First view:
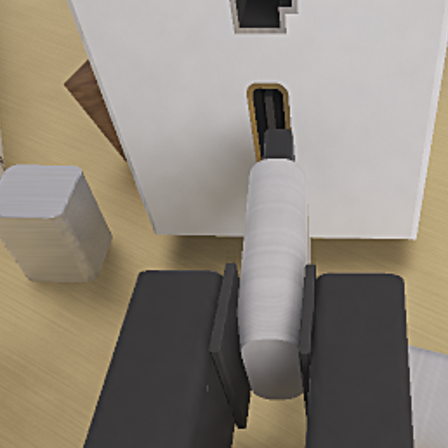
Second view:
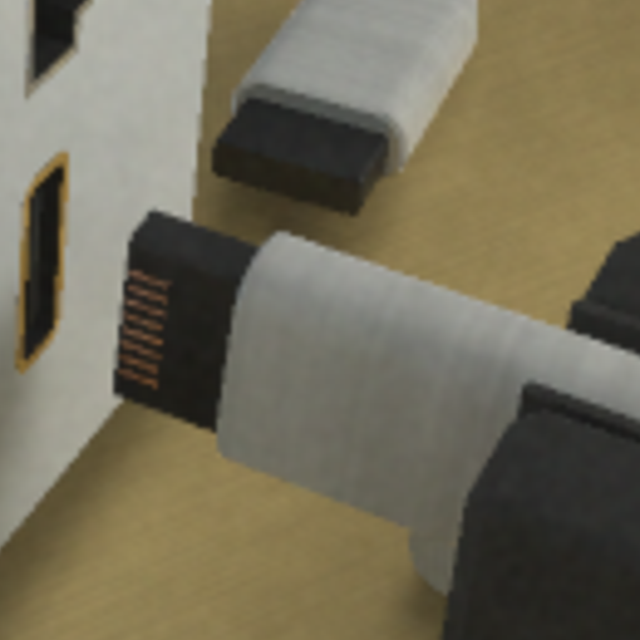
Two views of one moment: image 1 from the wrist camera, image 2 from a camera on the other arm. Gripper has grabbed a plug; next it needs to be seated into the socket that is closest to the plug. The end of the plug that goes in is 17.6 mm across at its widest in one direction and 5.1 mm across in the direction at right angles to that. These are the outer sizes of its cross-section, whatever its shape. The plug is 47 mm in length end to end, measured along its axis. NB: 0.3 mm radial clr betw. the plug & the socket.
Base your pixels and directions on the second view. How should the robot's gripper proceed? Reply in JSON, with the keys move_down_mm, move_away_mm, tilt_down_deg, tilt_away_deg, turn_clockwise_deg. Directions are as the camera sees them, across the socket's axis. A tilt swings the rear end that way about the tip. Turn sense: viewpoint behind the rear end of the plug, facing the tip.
{"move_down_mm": -0.4, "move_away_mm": -3.8, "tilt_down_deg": 1, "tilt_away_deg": -4, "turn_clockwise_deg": 0}
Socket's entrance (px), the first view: (271, 132)
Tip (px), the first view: (282, 167)
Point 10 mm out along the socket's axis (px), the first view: (266, 163)
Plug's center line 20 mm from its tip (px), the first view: (279, 242)
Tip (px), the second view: (131, 302)
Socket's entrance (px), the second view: (42, 263)
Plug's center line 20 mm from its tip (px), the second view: (354, 384)
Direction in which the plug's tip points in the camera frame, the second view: [-0.90, -0.29, 0.34]
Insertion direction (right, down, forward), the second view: [-0.87, -0.28, 0.40]
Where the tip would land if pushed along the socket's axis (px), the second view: (55, 274)
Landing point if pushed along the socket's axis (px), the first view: (285, 145)
